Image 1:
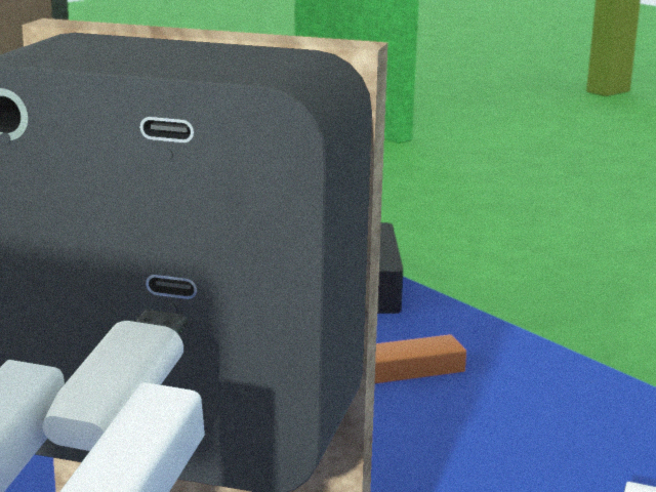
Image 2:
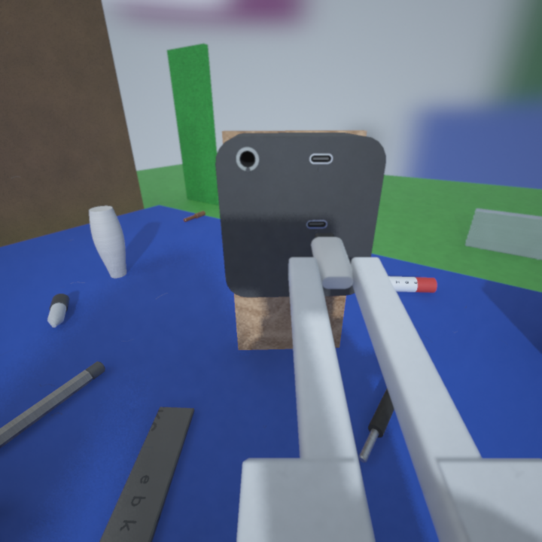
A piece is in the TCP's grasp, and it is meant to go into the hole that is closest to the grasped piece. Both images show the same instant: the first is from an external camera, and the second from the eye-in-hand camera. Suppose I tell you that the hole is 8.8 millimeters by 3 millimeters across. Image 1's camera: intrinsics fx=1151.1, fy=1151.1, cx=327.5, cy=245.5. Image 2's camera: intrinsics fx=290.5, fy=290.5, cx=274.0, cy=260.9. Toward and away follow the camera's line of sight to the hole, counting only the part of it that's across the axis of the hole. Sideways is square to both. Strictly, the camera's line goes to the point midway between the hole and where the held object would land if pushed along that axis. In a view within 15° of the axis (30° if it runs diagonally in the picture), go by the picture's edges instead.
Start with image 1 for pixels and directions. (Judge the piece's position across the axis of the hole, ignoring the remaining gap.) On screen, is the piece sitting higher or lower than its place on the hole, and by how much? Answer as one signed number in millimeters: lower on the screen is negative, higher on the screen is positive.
-3 mm
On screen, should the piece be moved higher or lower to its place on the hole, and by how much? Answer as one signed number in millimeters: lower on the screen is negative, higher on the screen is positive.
+3 mm
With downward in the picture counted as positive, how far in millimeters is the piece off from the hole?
+3 mm
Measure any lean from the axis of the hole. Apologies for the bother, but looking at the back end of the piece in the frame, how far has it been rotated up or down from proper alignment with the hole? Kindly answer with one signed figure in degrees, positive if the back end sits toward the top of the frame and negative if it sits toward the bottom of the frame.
-5°
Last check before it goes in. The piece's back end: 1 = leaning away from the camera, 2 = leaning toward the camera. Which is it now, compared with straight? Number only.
1
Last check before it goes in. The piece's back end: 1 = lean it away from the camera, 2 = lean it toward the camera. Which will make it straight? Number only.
2
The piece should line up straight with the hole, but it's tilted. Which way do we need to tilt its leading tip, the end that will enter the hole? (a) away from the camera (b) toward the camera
a
